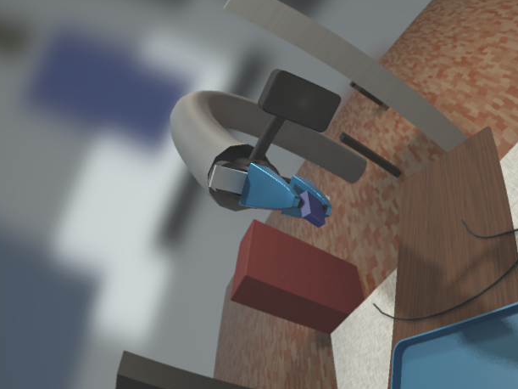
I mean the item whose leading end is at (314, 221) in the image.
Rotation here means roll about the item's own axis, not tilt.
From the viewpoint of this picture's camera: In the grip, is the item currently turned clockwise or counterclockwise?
clockwise
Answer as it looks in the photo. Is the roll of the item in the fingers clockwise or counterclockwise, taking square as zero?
clockwise
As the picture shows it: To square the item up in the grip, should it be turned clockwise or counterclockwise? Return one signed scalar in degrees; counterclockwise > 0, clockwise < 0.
22
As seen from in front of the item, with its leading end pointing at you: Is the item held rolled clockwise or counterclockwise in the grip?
clockwise
